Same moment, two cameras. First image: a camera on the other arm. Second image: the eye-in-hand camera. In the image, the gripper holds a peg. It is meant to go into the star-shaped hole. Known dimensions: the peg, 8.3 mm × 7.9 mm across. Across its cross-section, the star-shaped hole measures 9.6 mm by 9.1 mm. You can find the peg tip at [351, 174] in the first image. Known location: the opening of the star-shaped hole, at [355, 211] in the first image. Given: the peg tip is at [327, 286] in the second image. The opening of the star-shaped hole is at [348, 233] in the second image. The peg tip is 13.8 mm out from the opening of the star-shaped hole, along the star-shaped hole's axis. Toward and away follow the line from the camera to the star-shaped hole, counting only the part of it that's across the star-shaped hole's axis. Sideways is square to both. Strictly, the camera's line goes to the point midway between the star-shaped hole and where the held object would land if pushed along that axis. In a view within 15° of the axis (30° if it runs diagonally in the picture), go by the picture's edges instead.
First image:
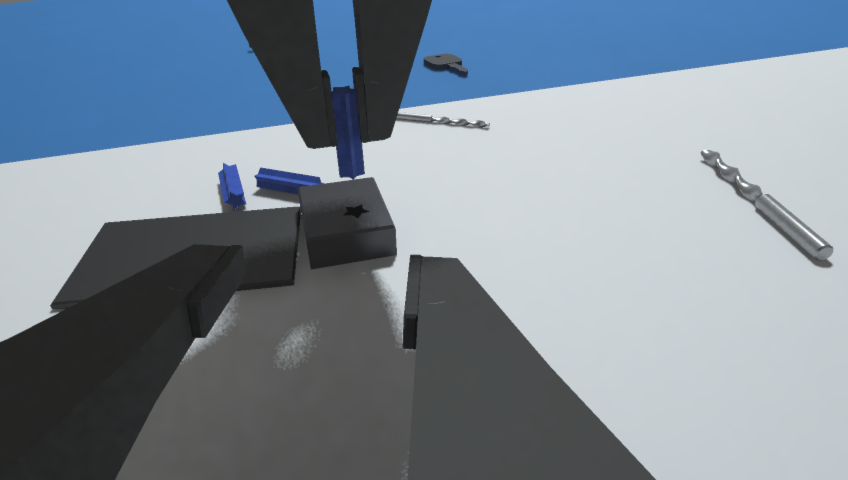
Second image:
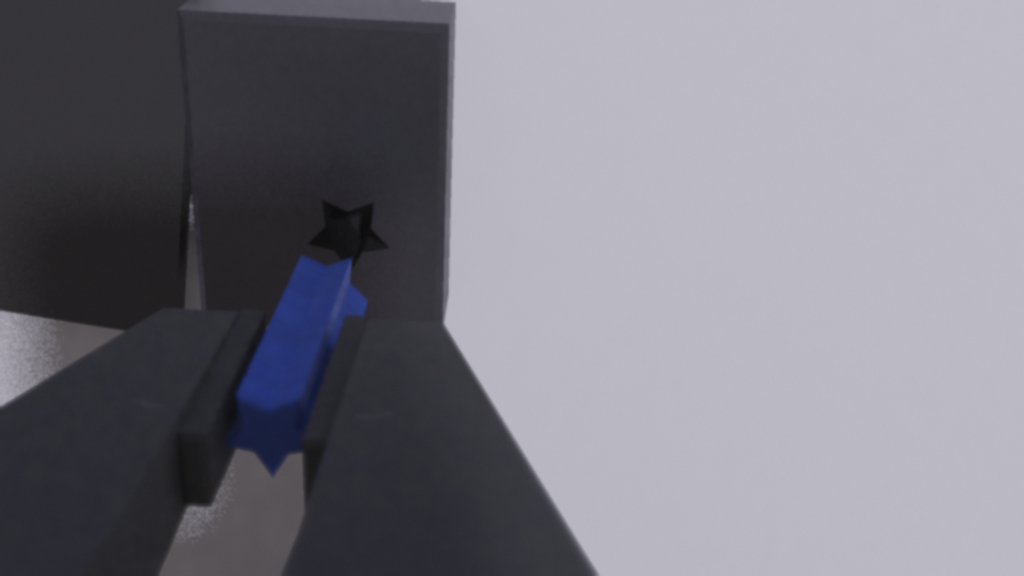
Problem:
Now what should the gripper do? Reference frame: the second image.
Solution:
It's lined up and straight, so guide it straight in.
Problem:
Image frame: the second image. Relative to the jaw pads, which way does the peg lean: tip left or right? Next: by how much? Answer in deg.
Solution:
0°
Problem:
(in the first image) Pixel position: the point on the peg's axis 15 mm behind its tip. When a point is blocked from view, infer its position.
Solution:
[347, 131]
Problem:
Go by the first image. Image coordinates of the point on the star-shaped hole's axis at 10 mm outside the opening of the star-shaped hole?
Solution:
[353, 185]
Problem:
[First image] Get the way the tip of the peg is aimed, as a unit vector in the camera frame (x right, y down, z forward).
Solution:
[0.02, 0.83, 0.55]
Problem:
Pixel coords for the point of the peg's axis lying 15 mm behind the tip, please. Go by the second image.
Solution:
[300, 356]
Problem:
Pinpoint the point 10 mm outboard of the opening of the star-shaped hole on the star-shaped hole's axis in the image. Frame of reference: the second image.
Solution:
[334, 270]
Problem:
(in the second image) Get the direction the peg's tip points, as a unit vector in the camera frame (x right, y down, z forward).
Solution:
[0.02, -0.44, 0.90]
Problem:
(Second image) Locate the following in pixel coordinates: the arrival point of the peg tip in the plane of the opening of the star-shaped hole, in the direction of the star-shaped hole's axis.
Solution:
[347, 233]
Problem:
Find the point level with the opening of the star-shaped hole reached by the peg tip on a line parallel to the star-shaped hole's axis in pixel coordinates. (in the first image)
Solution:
[355, 211]
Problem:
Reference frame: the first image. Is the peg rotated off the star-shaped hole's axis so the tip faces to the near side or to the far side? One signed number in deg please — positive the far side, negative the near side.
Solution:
0
